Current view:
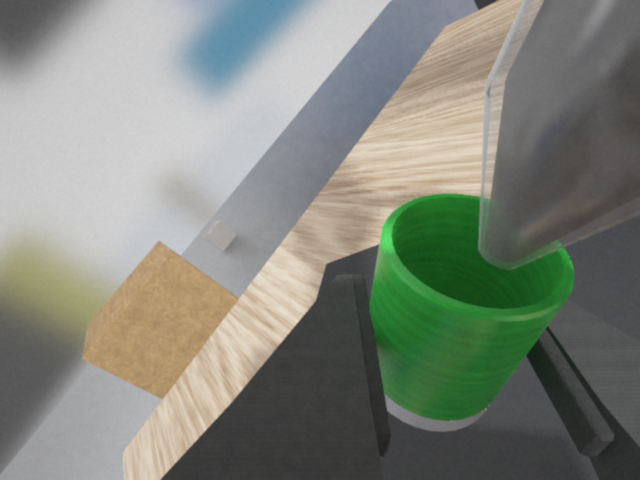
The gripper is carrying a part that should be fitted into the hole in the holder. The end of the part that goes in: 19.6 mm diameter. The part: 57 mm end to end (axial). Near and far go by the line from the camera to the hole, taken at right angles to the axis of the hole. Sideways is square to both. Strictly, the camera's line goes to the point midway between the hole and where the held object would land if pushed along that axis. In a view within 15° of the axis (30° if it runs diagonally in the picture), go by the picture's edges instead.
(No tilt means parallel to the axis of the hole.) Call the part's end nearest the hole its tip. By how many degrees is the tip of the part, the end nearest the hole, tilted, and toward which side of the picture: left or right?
8° to the left
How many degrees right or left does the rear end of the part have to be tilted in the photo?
8° left.
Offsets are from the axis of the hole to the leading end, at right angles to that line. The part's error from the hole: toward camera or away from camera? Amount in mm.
Toward camera, 2.3 mm.
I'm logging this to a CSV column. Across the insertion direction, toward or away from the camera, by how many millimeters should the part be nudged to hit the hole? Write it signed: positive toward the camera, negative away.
-2.3
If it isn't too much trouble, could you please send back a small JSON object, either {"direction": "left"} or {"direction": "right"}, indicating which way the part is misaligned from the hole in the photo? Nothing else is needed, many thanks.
{"direction": "right"}
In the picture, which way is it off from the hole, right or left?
right
